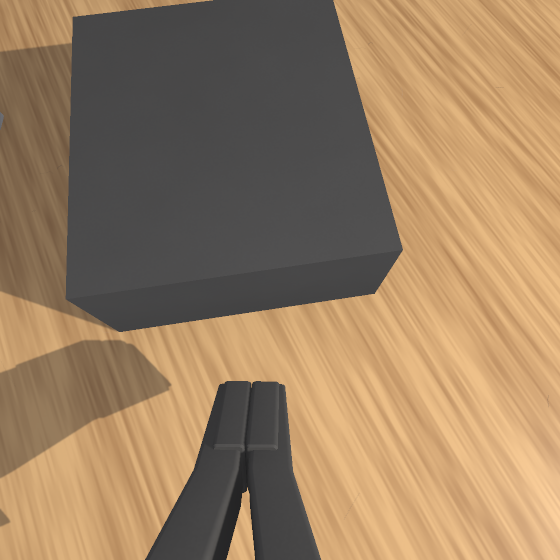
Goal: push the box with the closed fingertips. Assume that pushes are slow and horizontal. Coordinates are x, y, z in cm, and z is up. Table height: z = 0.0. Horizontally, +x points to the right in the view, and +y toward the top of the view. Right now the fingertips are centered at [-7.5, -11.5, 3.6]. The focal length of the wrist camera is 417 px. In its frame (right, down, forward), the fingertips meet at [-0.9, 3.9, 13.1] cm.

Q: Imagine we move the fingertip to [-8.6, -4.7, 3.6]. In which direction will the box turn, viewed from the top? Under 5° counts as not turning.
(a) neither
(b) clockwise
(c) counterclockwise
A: a

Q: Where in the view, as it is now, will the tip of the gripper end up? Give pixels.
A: [228, 210]

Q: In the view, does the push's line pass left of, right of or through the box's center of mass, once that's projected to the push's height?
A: Through it

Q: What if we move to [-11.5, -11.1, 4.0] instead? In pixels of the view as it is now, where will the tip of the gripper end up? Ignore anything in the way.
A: [123, 390]

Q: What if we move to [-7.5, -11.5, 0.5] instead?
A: [258, 408]
